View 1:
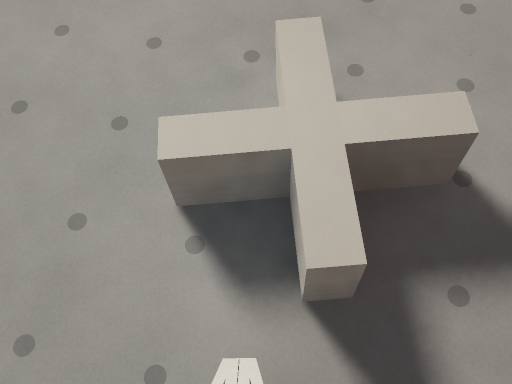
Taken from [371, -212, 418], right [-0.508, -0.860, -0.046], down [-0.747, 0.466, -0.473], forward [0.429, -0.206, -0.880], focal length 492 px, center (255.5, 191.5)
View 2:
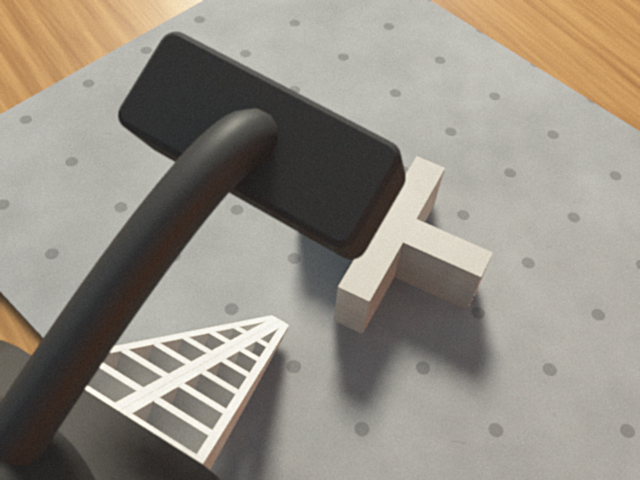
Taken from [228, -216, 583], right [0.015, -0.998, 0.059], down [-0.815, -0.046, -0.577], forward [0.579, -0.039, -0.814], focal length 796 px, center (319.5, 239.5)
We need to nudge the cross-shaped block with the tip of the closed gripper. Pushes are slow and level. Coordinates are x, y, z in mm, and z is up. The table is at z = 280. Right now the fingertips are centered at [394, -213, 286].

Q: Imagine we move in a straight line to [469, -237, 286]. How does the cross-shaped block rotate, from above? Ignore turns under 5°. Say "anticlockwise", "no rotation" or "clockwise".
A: clockwise

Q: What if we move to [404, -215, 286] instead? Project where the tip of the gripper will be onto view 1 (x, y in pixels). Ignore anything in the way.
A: [224, 328]
